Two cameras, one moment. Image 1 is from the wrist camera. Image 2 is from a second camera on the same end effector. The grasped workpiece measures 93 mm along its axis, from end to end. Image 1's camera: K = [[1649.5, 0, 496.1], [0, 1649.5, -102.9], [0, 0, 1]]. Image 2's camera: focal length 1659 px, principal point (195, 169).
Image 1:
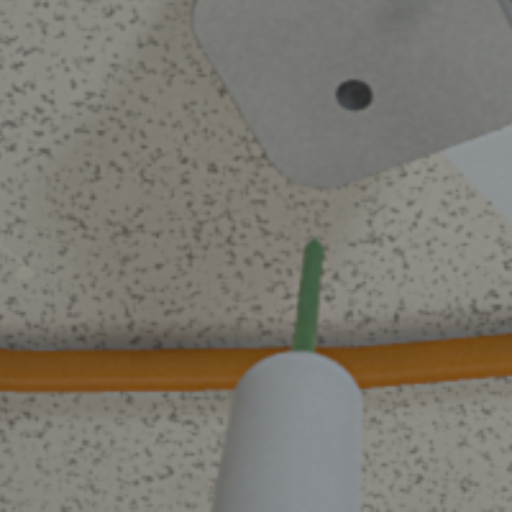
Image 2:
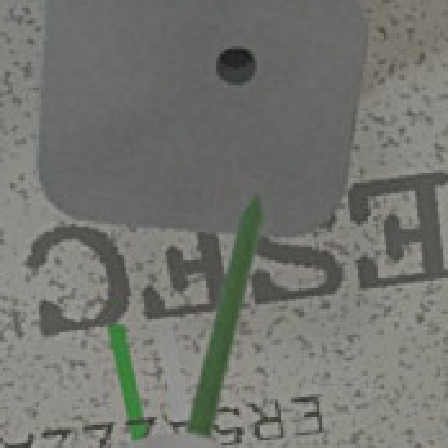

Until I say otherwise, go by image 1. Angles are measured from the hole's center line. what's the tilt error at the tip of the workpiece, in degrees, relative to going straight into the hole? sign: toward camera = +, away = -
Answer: -15.3°
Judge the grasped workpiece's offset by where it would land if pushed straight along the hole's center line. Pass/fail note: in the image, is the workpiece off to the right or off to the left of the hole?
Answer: Off to the left
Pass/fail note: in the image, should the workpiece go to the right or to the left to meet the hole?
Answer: To the right
